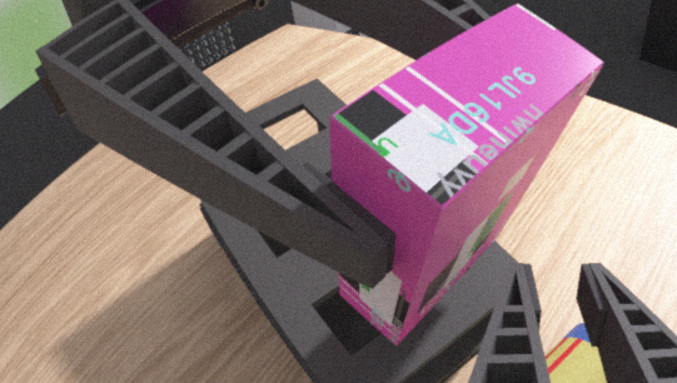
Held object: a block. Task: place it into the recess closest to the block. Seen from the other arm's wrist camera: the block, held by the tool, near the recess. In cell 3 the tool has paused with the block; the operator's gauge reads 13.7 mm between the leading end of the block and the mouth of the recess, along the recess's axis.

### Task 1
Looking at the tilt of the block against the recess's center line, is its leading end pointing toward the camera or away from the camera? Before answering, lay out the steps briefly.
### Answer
If it were straight, the block would be seen about 32° from end-on
It's seen about 25° from end-on
Its rear end leans 32 - 25 = 7° toward the camera, so its leading end points away from the camera
Answer: Away

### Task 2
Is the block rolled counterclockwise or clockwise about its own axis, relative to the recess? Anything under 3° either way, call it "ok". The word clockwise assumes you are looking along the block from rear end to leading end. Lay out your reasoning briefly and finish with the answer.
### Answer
Across its leading end, its midline runs from (397, 240) to (450, 287)
Matched to the recess, that would run from (401, 237) to (446, 291)
So it's rolled about 10° counterclockwise
Answer: Counterclockwise

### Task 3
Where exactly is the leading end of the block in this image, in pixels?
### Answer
(423, 263)

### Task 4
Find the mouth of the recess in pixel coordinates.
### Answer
(391, 286)

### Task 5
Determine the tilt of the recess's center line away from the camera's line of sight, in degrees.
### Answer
29°

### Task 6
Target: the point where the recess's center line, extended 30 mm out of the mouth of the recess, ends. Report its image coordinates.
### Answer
(388, 225)

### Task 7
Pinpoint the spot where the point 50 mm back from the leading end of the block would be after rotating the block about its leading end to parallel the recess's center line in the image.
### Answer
(434, 120)

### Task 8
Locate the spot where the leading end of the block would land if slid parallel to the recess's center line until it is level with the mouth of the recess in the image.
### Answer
(422, 288)

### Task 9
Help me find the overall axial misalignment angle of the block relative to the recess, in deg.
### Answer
10°
